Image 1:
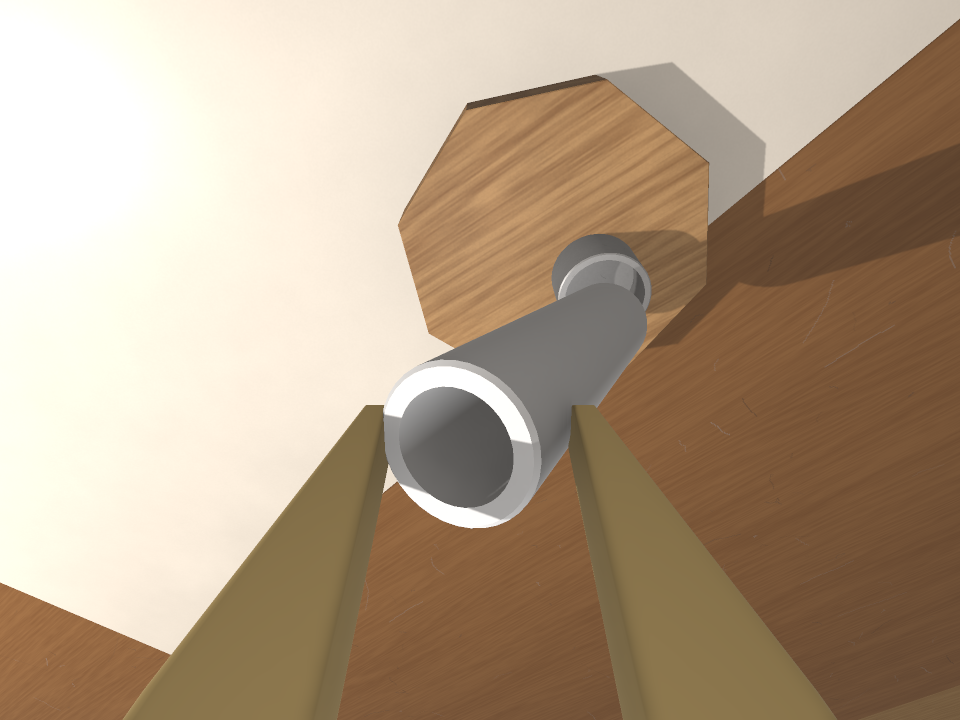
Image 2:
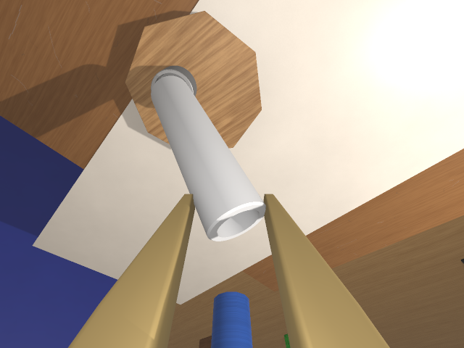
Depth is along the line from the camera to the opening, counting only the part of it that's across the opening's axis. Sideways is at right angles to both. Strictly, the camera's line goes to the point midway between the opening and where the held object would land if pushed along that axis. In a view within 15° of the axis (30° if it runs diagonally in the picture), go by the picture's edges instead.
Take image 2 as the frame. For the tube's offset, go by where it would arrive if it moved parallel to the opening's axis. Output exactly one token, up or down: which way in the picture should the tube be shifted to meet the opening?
down

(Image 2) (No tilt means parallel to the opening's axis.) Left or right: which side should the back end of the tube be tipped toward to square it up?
Left

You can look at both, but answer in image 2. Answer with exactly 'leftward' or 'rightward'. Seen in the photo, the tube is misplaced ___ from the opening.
rightward

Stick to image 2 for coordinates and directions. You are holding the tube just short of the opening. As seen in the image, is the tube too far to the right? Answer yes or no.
Yes

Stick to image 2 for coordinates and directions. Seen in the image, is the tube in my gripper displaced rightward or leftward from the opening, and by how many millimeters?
Rightward, 3.0 mm

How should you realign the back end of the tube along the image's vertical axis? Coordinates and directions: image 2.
Tilt it up

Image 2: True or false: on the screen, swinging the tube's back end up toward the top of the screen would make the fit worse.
False

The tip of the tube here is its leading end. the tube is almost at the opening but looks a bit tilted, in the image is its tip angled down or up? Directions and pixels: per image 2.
its tip is angled up.
